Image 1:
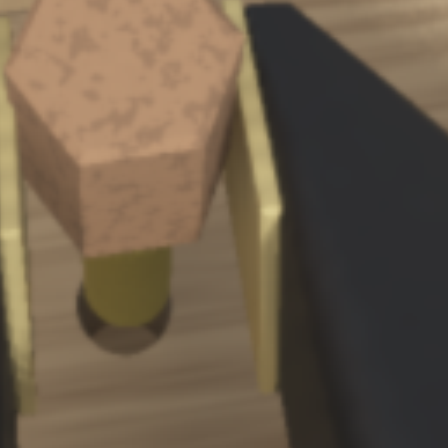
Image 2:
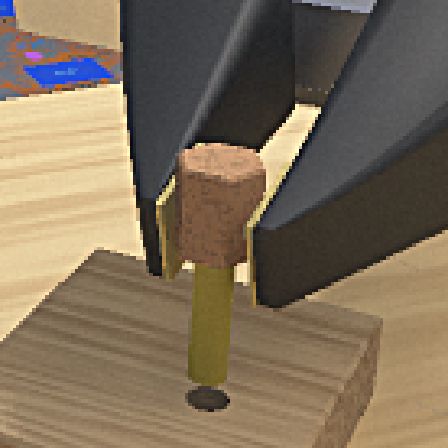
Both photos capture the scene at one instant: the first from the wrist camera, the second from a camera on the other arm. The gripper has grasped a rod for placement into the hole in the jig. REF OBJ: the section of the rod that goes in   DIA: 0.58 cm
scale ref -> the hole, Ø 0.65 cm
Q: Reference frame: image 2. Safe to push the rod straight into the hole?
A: Yes. It's lined up and straight, so guide it straight in.
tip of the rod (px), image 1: (127, 280)
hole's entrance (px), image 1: (124, 304)
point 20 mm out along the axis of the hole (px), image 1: (122, 188)
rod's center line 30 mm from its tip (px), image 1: (125, 84)
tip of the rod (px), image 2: (207, 375)
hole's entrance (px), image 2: (207, 398)
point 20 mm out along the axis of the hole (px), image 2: (215, 279)
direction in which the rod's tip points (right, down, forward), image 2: [0.00, 0.91, 0.41]
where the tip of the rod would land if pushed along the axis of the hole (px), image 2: (205, 398)
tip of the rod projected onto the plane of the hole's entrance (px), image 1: (127, 302)
